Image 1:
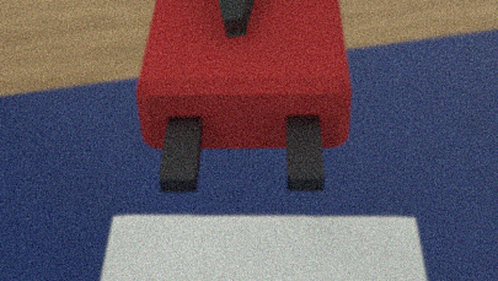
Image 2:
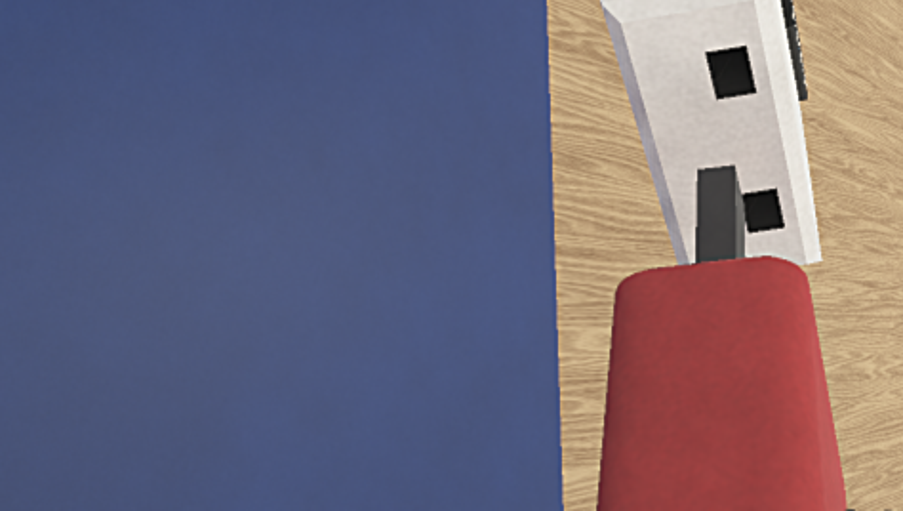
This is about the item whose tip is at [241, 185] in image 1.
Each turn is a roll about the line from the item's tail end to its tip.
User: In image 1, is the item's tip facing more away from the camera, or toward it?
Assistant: toward
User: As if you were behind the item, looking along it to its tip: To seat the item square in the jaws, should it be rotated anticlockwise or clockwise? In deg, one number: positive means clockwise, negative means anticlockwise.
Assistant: 8
